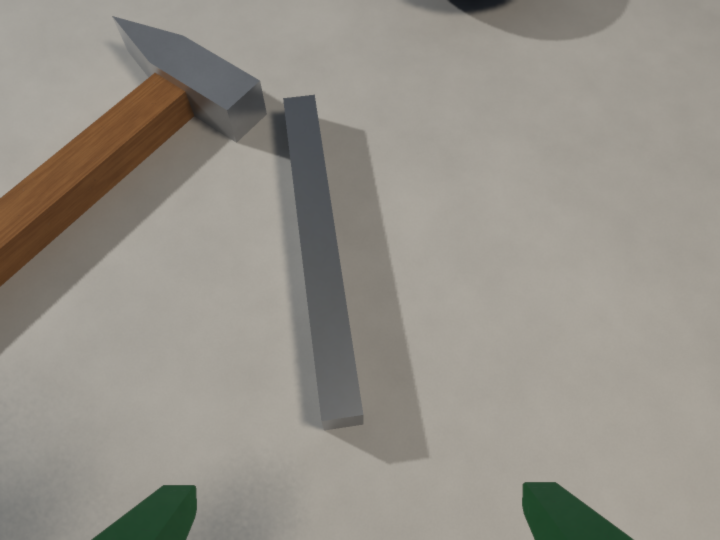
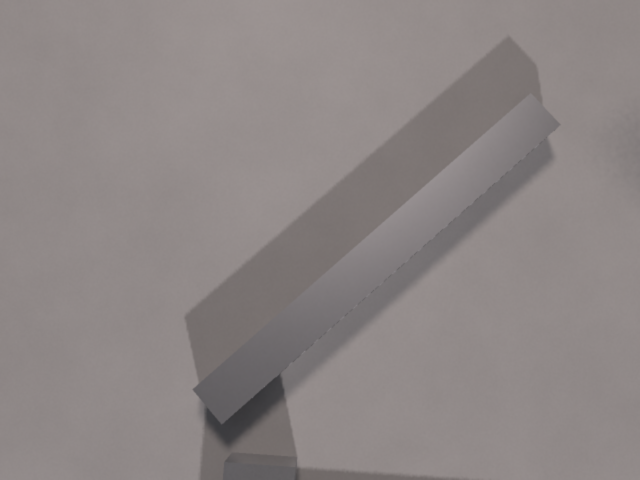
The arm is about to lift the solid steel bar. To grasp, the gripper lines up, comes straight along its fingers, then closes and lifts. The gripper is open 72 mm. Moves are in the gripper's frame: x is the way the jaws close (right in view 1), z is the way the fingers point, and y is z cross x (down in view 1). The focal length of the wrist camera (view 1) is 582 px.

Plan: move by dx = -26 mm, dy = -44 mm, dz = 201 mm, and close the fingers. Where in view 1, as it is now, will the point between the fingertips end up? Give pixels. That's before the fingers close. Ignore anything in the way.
[310, 231]

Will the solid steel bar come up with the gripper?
Yes
